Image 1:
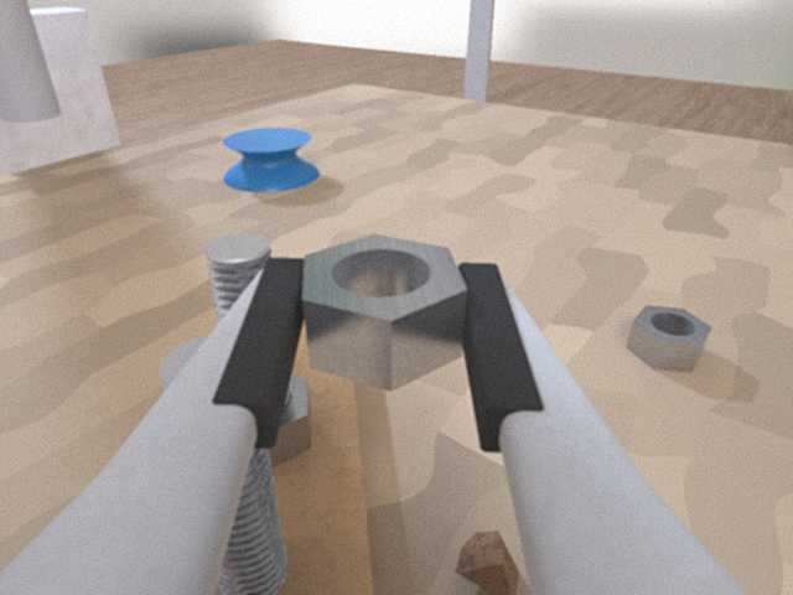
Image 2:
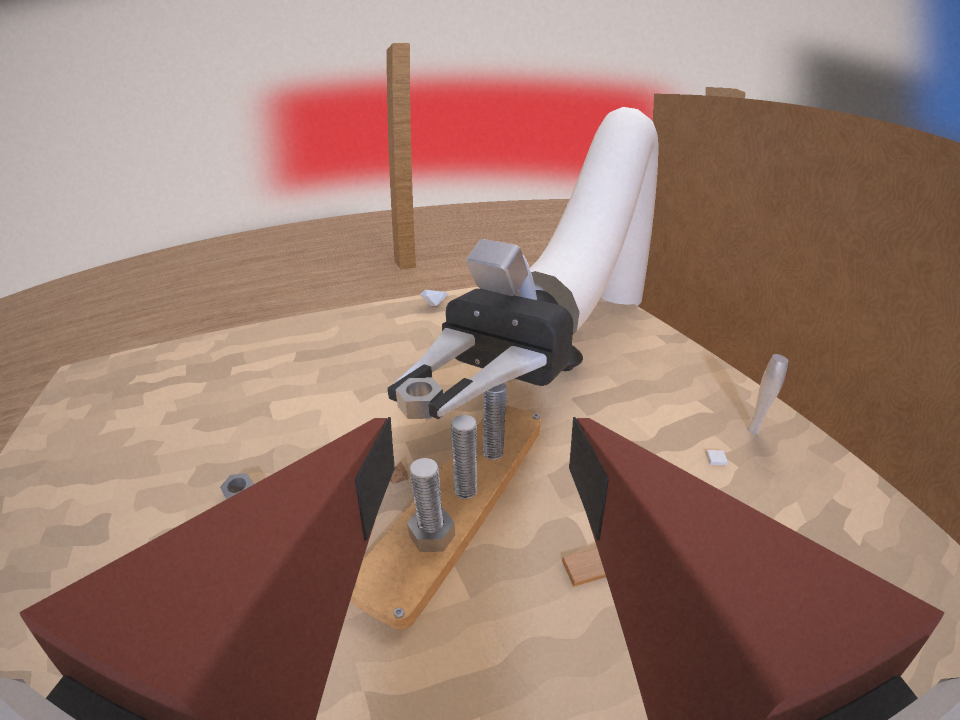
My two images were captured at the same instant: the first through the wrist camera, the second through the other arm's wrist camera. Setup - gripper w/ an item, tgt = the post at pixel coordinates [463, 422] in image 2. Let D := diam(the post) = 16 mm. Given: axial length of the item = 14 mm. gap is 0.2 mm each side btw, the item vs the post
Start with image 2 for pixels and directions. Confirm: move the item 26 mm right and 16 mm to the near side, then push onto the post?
Yes. It's already straight, so go ahead.
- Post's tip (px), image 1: (205, 359)
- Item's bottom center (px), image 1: (382, 338)
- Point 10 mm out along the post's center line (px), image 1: (194, 311)
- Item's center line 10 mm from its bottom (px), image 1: (381, 290)
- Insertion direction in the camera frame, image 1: [0.00, 0.85, 0.52]
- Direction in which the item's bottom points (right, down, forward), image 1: [0.00, 0.85, 0.52]
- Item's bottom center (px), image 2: (420, 406)
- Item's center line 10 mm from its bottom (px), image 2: (419, 393)
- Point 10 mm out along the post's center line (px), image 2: (463, 409)
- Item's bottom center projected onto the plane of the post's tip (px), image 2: (420, 408)
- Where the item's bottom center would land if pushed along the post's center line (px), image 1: (382, 344)
